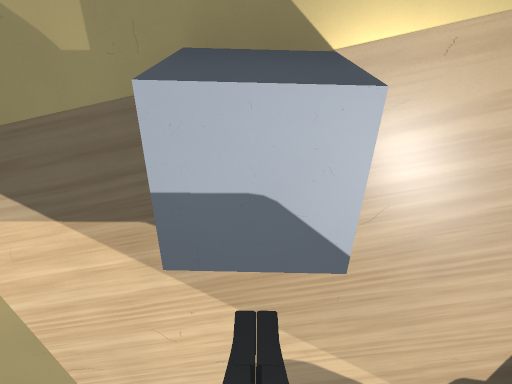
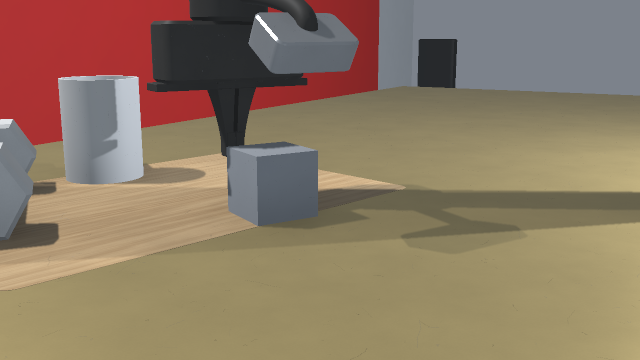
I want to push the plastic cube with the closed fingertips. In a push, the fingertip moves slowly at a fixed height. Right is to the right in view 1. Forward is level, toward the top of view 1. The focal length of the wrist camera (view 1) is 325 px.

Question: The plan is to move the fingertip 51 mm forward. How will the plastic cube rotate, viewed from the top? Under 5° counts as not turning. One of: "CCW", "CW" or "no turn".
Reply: no turn

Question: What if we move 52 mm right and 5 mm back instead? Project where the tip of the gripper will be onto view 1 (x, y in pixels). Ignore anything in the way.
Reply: [392, 332]

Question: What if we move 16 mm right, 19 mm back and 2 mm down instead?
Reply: [296, 349]
